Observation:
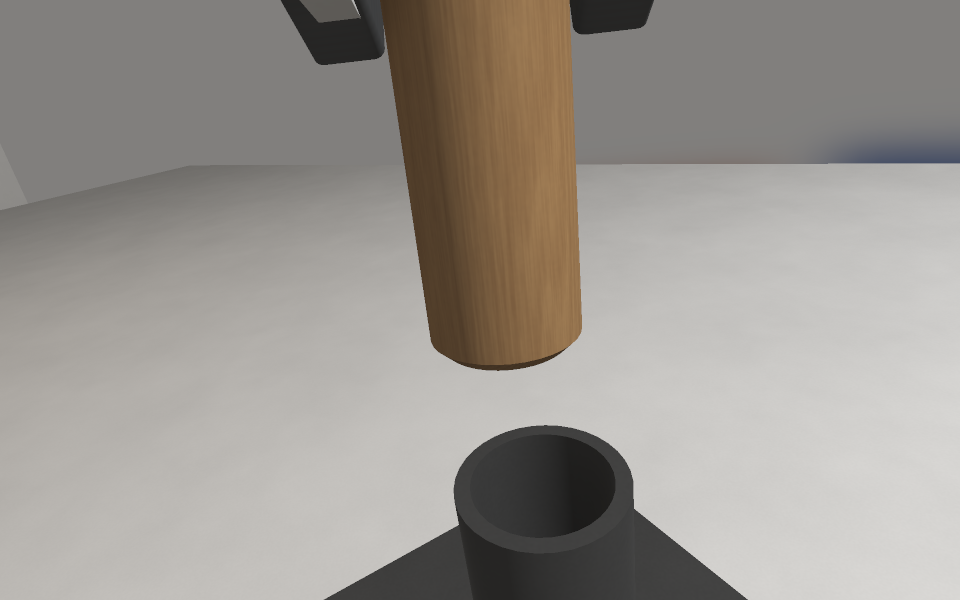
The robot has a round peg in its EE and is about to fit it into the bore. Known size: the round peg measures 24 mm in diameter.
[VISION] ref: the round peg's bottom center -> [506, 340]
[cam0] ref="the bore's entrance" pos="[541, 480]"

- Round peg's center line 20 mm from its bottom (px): [495, 218]
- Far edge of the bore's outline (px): [535, 434]
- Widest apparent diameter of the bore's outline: 145 px
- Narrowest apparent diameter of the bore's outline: 103 px
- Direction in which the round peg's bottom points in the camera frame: [0.11, 0.93, 0.36]
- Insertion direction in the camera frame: [0.13, 0.91, 0.40]
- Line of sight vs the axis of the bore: 47.9°
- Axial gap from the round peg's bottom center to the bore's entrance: 25.6 mm
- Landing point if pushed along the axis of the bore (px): [521, 465]
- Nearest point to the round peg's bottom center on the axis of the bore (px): [527, 350]

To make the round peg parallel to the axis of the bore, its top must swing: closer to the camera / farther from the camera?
Closer

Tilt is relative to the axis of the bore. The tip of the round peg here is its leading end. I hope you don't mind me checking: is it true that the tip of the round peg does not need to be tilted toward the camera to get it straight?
Yes

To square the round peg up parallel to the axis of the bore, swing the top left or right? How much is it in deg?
1.3° left

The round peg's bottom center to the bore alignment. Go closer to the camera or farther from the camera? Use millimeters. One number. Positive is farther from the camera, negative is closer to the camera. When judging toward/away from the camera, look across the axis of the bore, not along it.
-4.1

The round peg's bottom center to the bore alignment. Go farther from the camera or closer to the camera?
Closer
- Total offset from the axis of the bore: 5.1 mm
